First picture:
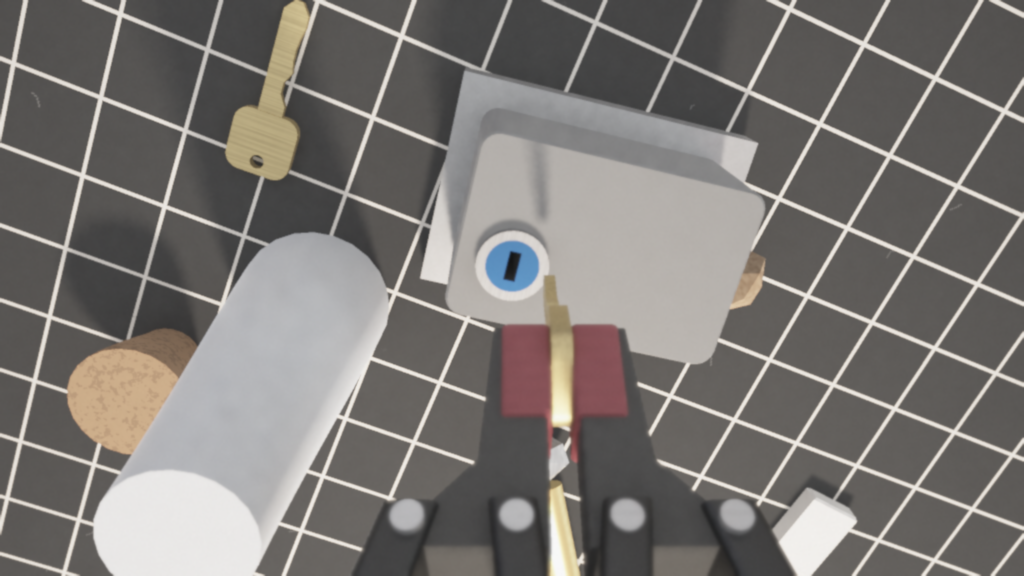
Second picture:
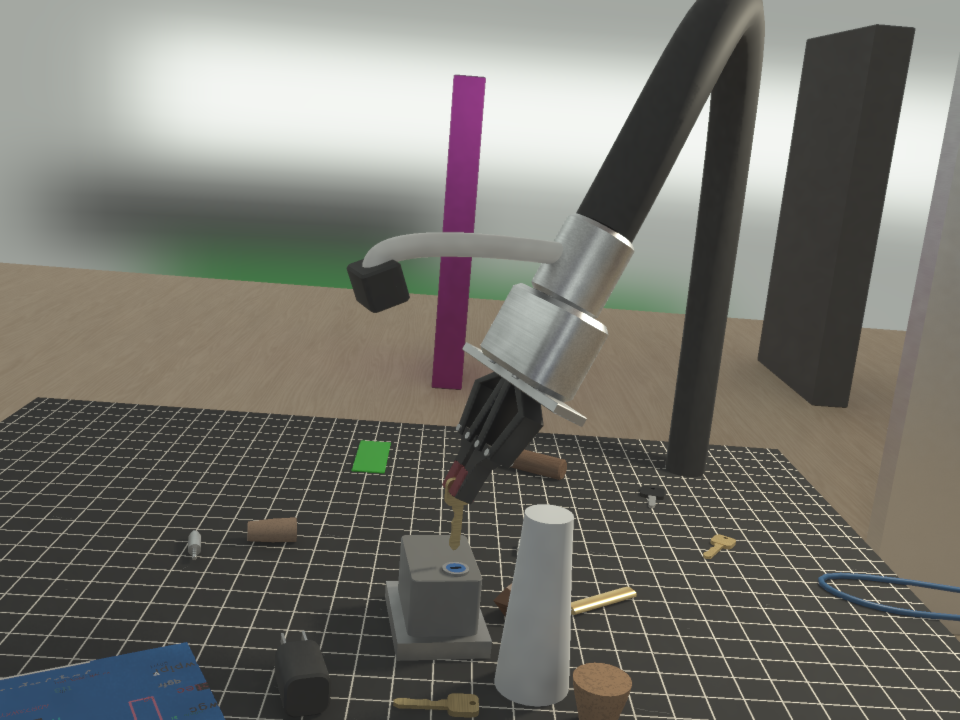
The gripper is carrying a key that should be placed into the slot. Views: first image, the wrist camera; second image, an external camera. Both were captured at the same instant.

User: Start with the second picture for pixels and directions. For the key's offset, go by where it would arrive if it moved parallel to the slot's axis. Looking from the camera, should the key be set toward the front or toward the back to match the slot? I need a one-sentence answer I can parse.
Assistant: It should be set toward the front.

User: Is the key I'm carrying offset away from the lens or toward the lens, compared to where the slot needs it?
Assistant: It's offset away from the lens.

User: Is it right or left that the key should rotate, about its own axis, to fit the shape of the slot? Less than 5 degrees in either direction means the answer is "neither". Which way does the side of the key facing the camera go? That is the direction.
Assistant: Left

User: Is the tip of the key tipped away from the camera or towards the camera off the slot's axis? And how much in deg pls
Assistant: Away, 1 degree

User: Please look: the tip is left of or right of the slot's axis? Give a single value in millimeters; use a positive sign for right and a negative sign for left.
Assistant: -2

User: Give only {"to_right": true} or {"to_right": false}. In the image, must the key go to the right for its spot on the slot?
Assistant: {"to_right": true}
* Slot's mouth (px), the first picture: x=512, y=266
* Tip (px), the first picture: x=548, y=283
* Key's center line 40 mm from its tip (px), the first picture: x=558, y=362
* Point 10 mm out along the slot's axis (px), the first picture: x=513, y=281
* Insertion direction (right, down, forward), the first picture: [-0.02, -0.35, 0.94]
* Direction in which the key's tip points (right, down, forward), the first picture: [0.00, -0.35, 0.94]
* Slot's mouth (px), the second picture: x=455, y=567
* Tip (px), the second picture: x=453, y=549
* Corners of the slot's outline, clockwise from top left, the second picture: x=449, y=566, x=461, y=566, x=461, y=568, x=450, y=568
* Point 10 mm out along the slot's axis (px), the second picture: x=456, y=553
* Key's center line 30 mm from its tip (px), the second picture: x=457, y=506
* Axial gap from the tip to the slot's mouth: 9 mm
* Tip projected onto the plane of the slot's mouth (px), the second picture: x=452, y=562
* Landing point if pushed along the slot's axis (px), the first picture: x=545, y=270

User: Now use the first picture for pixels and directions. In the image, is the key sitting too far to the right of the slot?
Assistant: Yes

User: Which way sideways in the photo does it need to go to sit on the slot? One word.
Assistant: left
